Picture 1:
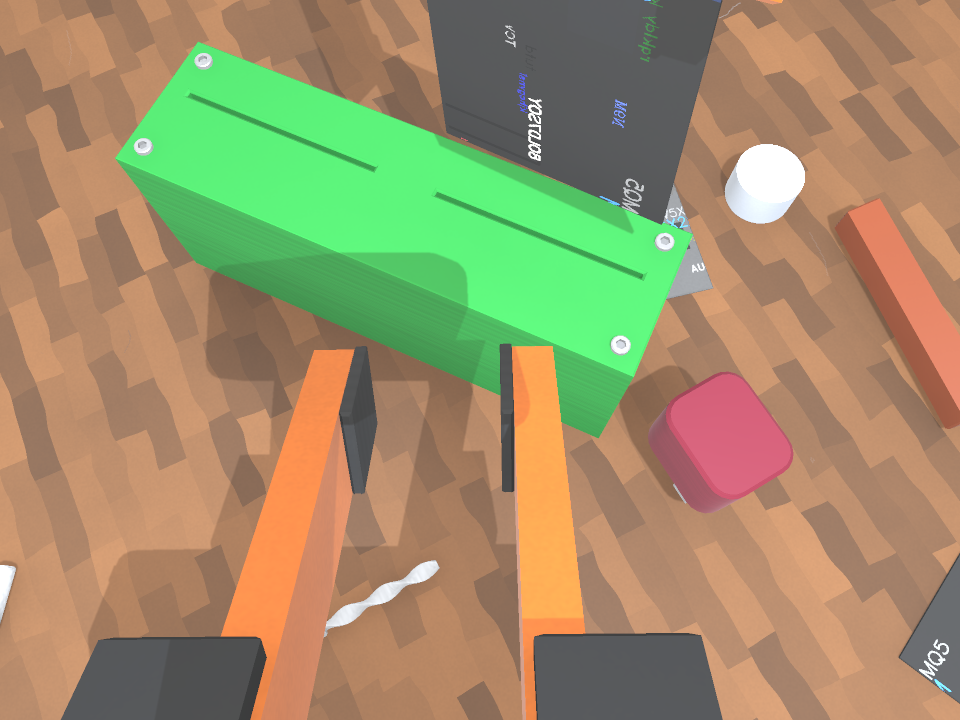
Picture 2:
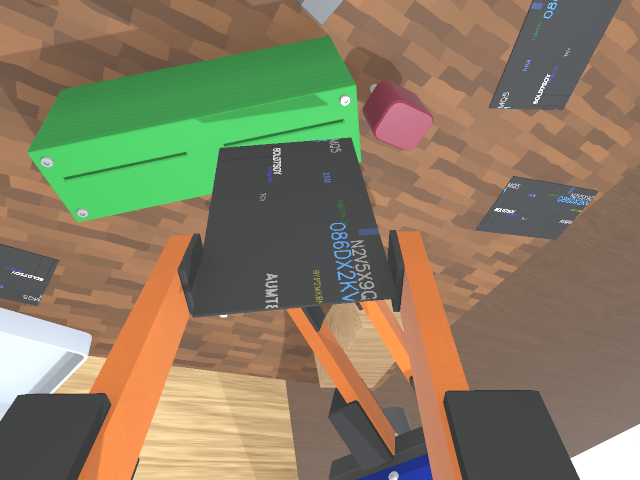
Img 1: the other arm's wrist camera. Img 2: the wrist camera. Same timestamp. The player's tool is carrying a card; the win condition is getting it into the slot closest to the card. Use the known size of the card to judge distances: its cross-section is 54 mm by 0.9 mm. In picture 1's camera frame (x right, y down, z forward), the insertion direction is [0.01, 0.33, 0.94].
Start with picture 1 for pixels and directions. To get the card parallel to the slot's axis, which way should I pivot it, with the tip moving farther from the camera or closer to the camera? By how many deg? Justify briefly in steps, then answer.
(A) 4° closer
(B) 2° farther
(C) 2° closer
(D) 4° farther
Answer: If it were straight, the card would be seen about 33° from end-on
It's seen about 37° from end-on
Its back end leans 37 - 33 = 4° farther from the camera, so its tip points closer to the camera
Final answer: D
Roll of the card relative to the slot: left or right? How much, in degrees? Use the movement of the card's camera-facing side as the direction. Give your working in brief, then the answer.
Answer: Across its tip, its midline runs from [452, 134] to [656, 221]
Matched to the slot, that would run from [447, 141] to [660, 212]
So it's rolled about 5° left
Final answer: 5° left
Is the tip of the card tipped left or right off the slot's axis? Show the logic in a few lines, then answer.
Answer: Tip at [550, 176]
30 mm back along its center line: [554, 76]
If it were straight, that would be at [563, 87]
The difference has a component of 10.4 px left
At about 5.34 px/mm, that's 10.4 / 5.34 = 1.9 mm
Its back end leans asin(1.9 / 30) = 4° that way, so its tip points right
Final answer: Right
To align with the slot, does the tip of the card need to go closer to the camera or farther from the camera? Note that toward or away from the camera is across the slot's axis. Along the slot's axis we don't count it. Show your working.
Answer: Picture 1: tip at [550, 176], slot at [537, 233]
Picture 2: tip at [285, 143], slot at [283, 133]
Let g be the gap along the axis, d the offset away from picture 1's camera, and s the offset to the right in picture 1
s ≈ 1.3 mm
In picture 1 it looks 12.8 mm out along the axis: 0.48 g + 0.88 d - 0.01 s = 12.8
In picture 2 it looks 4.0 mm out along the axis: 0.51 g - 0.83 d - 0.23 s = 4.0
Solving: g = 17.0 mm, d = 5.3 mm
Final answer: Closer
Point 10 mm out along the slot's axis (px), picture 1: [540, 211]
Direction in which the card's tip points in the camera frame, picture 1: [0.06, 0.41, 0.91]
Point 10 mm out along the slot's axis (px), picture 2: [286, 145]
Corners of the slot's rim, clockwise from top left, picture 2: [225, 144], [340, 120], [341, 122], [226, 146]
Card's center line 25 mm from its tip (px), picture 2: [288, 177]
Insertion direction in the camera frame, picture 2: [-0.18, -0.69, 0.70]
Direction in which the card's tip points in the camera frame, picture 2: [-0.09, -0.67, 0.74]
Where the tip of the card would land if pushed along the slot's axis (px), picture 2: [281, 122]
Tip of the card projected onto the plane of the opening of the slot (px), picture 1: [545, 214]
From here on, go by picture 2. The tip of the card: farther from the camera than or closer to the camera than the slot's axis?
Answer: Closer
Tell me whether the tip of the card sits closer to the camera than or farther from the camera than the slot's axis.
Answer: Closer
